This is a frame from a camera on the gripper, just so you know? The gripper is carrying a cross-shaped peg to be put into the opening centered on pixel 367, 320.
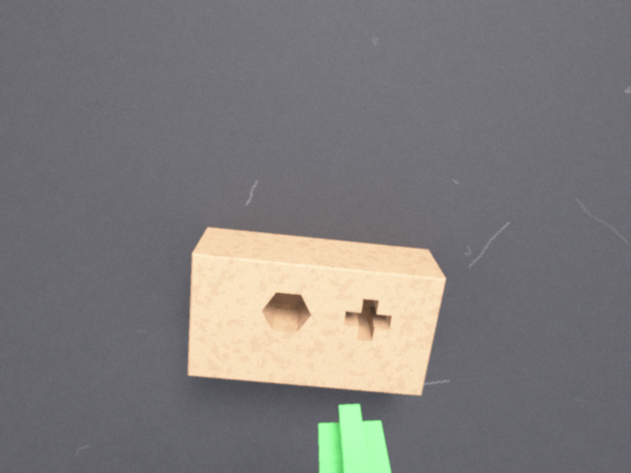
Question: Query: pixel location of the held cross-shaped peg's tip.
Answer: [349, 427]

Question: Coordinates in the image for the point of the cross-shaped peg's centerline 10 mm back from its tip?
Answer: [353, 459]

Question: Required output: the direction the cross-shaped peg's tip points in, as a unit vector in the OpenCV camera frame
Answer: [-0.01, -0.33, 0.94]

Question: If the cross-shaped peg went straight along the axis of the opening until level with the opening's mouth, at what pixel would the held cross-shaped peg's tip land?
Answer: [339, 332]

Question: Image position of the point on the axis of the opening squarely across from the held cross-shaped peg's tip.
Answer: [387, 413]

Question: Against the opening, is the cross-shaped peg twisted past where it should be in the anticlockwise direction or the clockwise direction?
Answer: anticlockwise

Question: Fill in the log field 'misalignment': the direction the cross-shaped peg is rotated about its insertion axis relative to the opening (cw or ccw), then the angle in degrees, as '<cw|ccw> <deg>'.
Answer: ccw 9

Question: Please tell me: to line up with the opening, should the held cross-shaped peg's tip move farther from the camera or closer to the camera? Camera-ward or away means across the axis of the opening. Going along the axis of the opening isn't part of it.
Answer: Closer

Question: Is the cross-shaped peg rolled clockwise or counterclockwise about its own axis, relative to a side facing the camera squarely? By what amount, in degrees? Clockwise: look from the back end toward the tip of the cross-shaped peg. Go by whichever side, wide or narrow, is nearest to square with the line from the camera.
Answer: Clockwise, 4°

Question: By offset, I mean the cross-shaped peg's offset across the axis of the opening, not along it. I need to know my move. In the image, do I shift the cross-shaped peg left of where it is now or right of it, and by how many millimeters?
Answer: Right of it, 9 mm

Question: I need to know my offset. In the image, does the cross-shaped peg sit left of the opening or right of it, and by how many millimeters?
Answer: Left of it, 9 mm

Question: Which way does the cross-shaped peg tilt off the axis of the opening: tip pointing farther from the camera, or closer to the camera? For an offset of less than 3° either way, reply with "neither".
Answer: neither
